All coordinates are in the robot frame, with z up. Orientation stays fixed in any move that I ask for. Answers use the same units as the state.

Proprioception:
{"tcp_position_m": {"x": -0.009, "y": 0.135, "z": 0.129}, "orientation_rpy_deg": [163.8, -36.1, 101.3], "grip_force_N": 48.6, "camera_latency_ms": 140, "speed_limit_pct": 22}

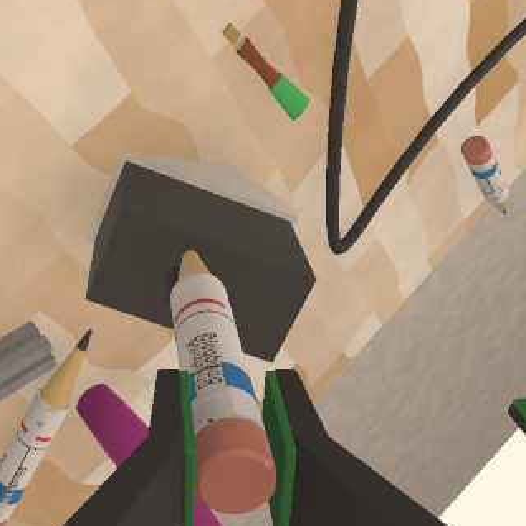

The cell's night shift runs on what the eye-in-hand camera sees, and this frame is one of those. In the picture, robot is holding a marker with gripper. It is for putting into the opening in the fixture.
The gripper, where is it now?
{"x": -0.009, "y": 0.135, "z": 0.129}
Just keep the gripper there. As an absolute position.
{"x": -0.009, "y": 0.135, "z": 0.129}
